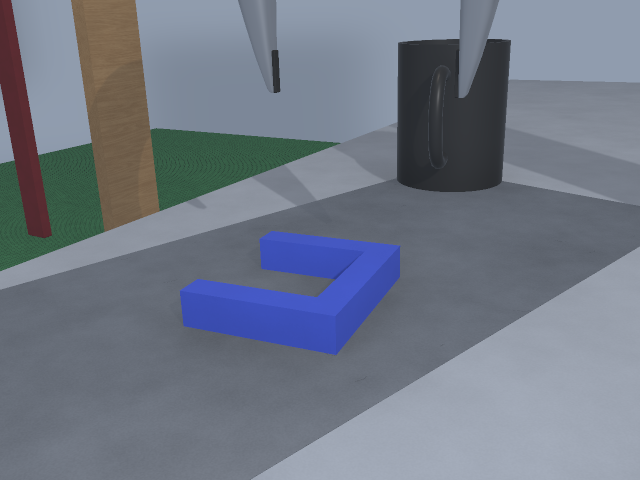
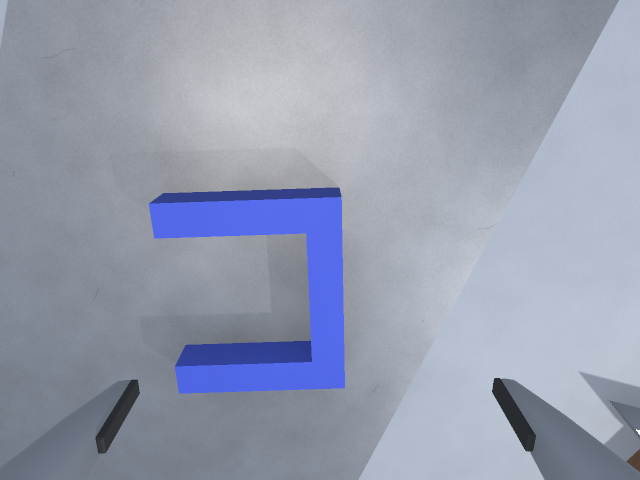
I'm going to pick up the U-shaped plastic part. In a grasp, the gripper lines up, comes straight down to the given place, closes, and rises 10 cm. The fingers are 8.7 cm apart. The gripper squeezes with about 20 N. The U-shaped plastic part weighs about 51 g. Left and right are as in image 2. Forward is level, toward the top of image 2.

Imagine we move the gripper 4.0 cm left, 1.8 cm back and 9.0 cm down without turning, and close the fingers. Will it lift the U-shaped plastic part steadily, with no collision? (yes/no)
no

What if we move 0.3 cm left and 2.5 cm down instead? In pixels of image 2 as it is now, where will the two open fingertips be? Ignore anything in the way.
(158, 332) and (450, 332)

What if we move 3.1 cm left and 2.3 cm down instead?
(64, 336) and (360, 335)

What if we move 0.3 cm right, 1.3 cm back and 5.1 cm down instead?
(204, 326) and (445, 325)
